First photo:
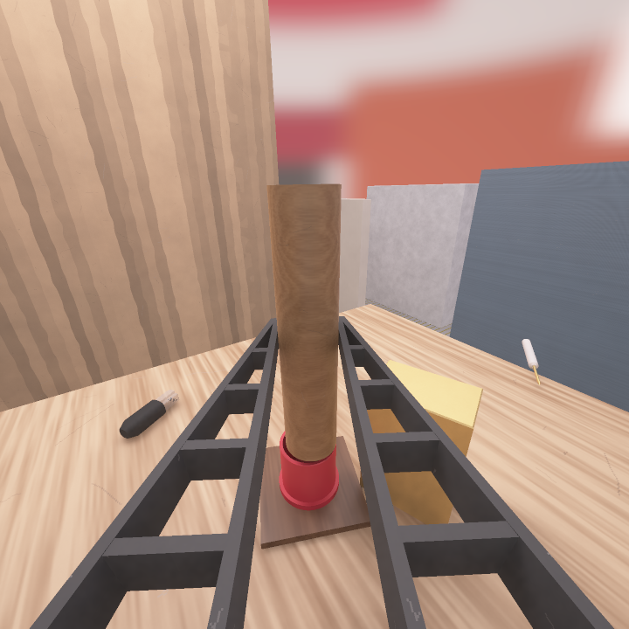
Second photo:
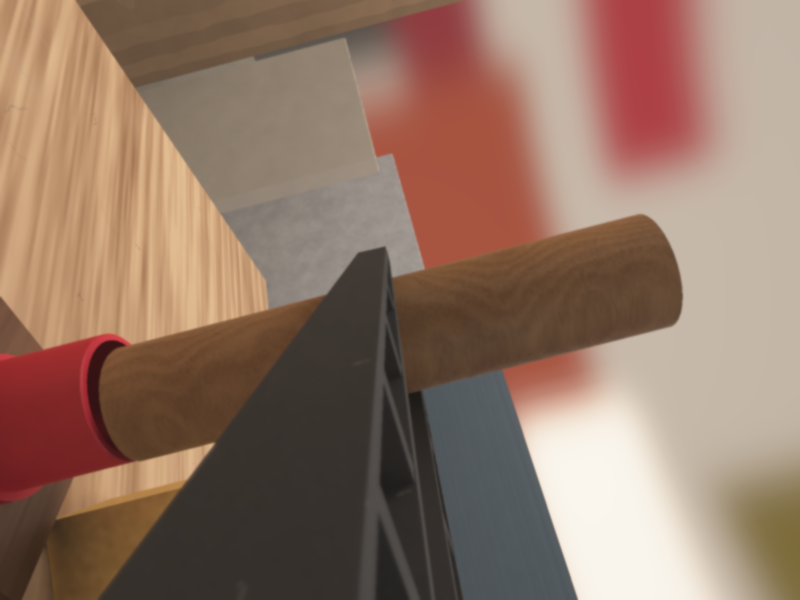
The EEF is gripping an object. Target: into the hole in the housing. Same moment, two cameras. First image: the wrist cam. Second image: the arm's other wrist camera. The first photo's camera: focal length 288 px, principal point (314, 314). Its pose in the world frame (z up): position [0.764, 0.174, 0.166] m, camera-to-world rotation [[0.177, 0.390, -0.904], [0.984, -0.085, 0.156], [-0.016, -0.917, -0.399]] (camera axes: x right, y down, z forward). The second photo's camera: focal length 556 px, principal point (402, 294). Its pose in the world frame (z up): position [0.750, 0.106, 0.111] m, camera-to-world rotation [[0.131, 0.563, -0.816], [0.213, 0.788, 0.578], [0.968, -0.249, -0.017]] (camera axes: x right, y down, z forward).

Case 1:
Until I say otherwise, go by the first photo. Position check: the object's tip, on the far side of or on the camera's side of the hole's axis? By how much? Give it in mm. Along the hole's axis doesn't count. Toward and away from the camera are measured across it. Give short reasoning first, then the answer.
The first photo: tip at (311, 439), hole at (307, 440)
The second photo: tip at (134, 403), hole at (123, 396)
Let g be the gap along the axis, d the offset away from the first photo's camera, and s the offset to the right in the first photo
s ≈ 1.8 mm
In the first photo it looks 0.6 mm out along the axis: 0.68 g + 0.73 d - 0.01 s = 0.6
In the second photo it looks 1.9 mm out along the axis: 0.88 g + 0.42 d + 0.24 s = 1.9
Solving: g = 2.3 mm, d = -1.3 mm
=> 1.3 mm to the camera's side
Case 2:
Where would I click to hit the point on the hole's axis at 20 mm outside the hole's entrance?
(307, 413)
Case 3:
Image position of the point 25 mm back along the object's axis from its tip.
(310, 403)
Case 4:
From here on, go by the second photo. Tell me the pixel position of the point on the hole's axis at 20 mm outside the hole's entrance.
(202, 376)
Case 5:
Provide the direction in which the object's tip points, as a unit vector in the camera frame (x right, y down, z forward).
[-0.97, 0.25, 0.02]
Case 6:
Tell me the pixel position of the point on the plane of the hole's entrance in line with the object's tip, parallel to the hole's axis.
(125, 405)
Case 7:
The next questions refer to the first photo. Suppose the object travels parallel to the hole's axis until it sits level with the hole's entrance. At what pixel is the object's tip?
(311, 442)
